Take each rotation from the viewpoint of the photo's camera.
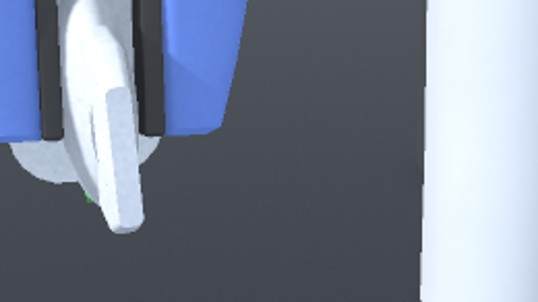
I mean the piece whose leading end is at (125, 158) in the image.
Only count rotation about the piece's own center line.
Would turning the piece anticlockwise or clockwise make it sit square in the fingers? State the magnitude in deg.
clockwise, 7°
